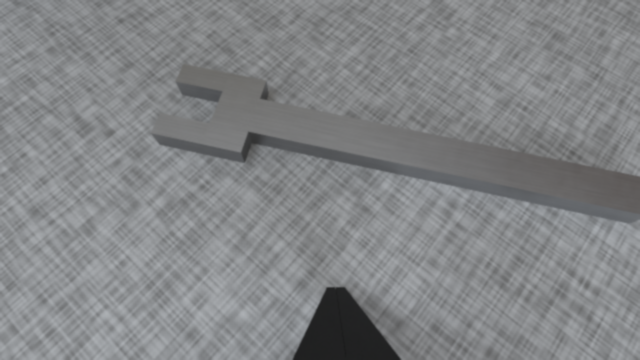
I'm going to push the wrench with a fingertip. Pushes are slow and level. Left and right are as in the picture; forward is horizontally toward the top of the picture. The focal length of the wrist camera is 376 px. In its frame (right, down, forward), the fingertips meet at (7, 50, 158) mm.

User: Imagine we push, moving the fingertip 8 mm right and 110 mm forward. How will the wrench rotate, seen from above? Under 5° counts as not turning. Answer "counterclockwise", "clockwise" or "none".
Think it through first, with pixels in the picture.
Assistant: The push goes from (335, 298) to (346, 86).
In the picture, it goes mostly up.
The center of mass is at (375, 146).
The push's line passes left of the center of mass.
Pushing up, left of the center of mass, turns it clockwise.
Answer: clockwise
